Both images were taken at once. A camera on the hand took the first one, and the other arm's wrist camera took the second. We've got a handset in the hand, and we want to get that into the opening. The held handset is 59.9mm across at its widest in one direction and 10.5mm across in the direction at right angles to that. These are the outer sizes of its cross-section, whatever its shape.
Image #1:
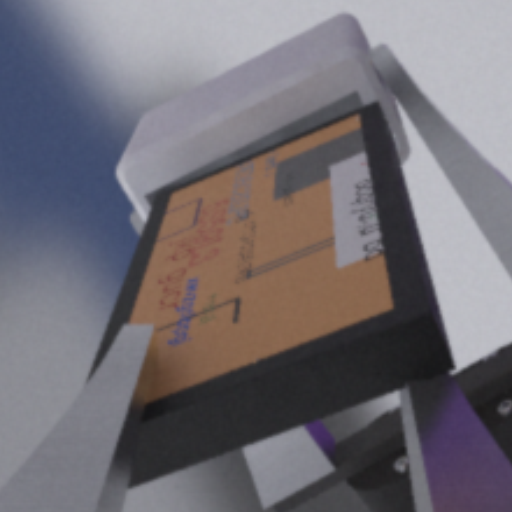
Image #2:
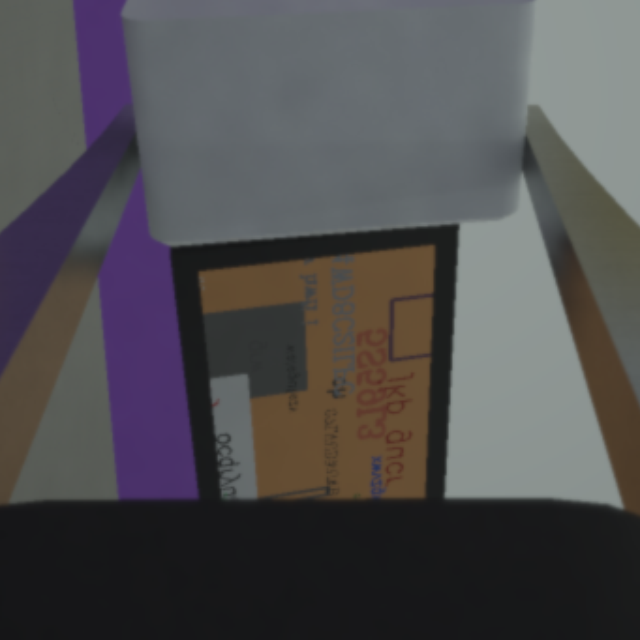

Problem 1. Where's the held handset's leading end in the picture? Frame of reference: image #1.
(273, 167)
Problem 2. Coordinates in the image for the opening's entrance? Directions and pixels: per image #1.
(258, 163)
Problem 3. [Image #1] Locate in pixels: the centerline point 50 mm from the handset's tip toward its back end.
(266, 248)
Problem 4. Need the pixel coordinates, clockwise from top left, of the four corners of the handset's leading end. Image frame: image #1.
(155, 194), (378, 99), (394, 138), (174, 230)
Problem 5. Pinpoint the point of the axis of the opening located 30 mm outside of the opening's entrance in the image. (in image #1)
(252, 206)
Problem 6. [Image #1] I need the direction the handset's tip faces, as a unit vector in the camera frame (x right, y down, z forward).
[0.01, -0.44, 0.90]
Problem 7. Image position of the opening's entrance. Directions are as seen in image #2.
(335, 191)
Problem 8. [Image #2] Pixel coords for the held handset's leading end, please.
(315, 223)
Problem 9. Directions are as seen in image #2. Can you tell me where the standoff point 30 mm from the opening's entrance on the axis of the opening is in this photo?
(337, 307)
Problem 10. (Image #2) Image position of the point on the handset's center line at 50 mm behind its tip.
(321, 403)
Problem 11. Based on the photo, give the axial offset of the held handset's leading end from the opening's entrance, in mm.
7 mm
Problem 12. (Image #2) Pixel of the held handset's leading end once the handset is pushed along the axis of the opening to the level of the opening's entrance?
(314, 193)
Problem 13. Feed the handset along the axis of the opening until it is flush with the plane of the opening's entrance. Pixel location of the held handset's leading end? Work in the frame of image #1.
(274, 157)
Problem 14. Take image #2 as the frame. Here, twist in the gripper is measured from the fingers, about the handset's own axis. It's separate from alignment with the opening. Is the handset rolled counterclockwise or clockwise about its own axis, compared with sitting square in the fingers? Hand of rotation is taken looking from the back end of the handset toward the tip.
counterclockwise
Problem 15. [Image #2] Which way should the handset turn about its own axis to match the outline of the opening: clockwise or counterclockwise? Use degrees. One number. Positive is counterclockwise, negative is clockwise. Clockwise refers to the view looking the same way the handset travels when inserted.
3
